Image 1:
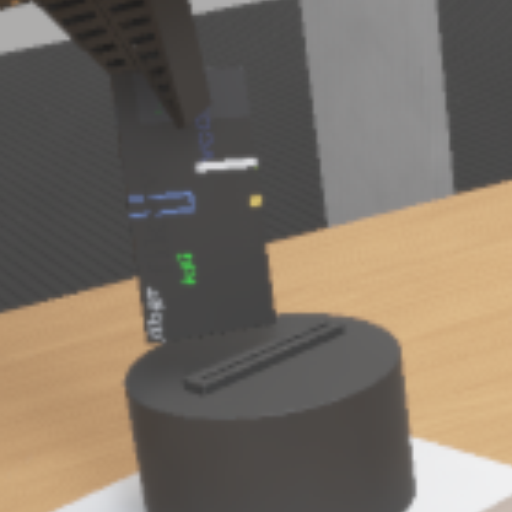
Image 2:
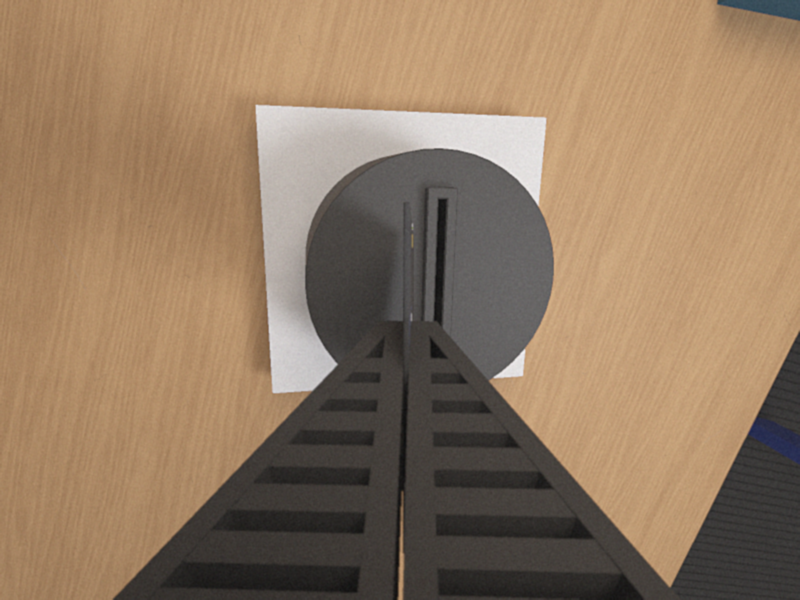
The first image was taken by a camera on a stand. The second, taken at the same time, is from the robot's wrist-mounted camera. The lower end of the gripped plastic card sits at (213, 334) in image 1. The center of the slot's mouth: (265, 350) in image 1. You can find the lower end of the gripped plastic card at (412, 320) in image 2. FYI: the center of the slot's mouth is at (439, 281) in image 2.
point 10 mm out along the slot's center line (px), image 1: (261, 321)
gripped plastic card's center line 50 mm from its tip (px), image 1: (193, 181)
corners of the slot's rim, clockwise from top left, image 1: (197, 377), (323, 322), (329, 324), (203, 379)
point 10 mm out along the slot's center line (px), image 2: (447, 287)
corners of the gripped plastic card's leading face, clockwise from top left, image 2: (411, 243), (414, 243), (413, 395), (410, 395)
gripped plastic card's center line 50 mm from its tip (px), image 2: (409, 344)
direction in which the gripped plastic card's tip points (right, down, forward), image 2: [0.04, -0.06, 1.00]
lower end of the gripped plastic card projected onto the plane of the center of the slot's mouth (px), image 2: (407, 314)
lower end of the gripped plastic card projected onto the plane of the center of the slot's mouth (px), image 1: (216, 355)

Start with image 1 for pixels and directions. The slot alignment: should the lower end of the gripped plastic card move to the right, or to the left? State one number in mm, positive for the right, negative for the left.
+16.0

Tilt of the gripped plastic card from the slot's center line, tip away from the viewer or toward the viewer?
toward

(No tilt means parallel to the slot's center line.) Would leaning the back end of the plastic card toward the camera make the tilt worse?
No

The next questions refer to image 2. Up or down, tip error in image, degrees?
Down 11.4°

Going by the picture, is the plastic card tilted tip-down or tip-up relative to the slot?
tip-down
